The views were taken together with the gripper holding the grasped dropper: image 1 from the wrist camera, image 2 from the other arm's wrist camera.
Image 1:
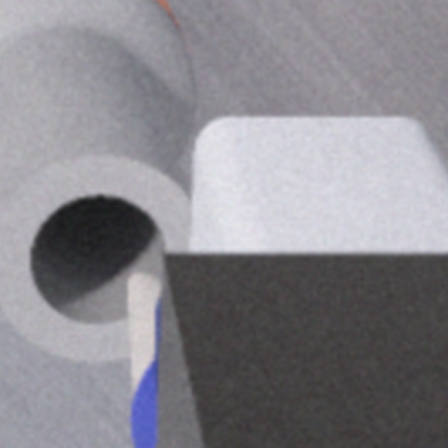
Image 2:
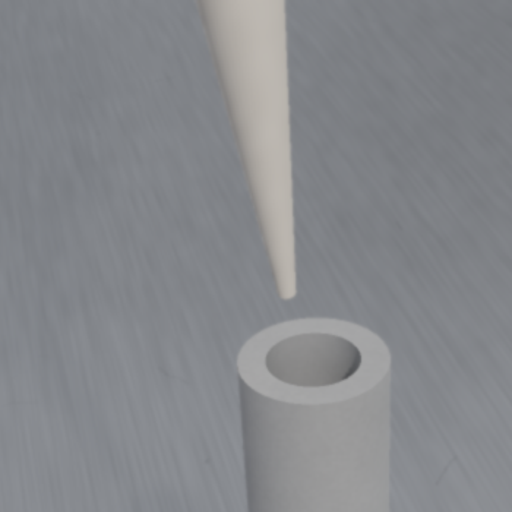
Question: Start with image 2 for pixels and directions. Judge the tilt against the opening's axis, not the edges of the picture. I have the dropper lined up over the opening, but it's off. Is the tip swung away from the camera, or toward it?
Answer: Away from the camera.
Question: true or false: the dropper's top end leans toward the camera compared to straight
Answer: true
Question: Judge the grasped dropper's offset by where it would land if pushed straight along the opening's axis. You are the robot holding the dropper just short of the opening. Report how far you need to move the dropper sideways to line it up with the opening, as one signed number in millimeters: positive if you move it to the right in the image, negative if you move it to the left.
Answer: +2.7 mm
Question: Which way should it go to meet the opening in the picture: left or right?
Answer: Right
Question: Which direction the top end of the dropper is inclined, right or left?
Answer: It is inclined to the left.
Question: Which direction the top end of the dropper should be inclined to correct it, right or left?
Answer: It should be inclined to the right.
